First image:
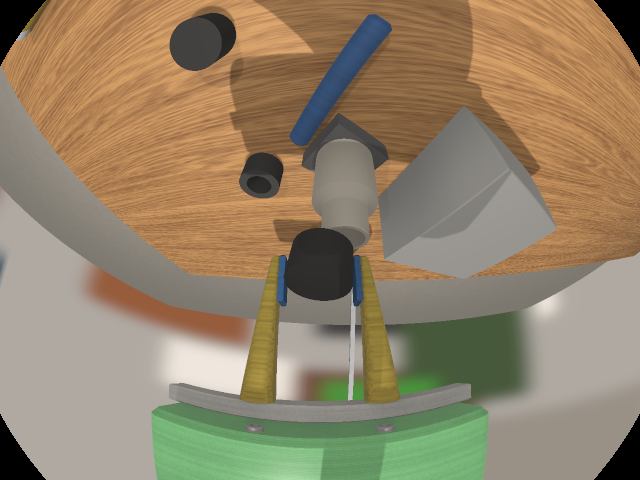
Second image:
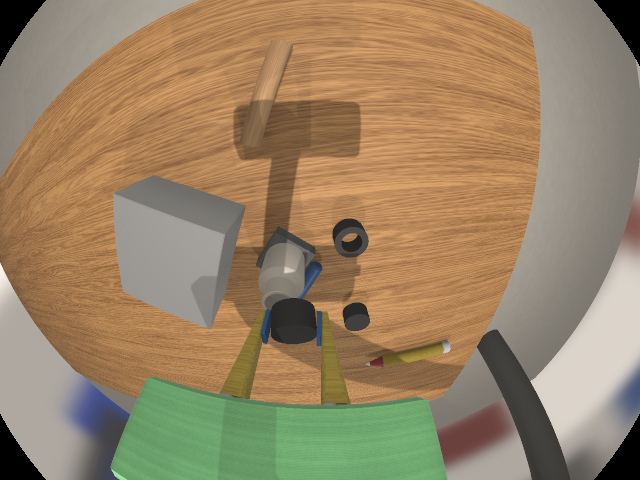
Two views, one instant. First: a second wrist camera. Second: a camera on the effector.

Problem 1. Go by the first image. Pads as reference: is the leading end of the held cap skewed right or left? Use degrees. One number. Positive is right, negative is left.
7
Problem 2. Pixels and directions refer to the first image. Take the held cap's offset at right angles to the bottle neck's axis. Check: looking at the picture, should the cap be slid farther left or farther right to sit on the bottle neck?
Farther right
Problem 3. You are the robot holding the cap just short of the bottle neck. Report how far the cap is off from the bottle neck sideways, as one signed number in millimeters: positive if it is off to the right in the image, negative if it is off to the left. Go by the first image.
-9 mm
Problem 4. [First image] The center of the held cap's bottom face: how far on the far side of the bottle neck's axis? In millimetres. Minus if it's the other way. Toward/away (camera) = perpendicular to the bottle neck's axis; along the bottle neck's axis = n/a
0
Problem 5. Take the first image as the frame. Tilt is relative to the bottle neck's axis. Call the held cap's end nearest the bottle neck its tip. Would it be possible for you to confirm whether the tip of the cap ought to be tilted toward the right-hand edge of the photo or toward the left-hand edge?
It ought to be tilted toward the left-hand edge.
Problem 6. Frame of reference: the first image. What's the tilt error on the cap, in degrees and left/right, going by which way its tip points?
3° right
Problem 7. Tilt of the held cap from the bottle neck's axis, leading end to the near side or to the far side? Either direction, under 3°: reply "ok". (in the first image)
far side
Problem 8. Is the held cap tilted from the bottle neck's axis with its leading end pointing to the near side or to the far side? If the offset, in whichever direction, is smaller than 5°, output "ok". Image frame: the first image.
far side
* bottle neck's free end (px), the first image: [345, 239]
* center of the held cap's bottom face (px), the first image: [322, 250]
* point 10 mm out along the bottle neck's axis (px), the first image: [345, 262]
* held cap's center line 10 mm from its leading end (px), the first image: [319, 270]
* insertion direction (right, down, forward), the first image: [0.06, -0.86, 0.50]
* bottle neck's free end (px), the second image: [278, 304]
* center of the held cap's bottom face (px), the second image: [293, 309]
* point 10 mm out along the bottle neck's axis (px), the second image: [276, 317]
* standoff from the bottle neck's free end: 5 mm
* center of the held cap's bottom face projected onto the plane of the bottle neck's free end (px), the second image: [293, 303]
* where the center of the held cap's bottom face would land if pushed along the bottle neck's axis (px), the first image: [323, 238]
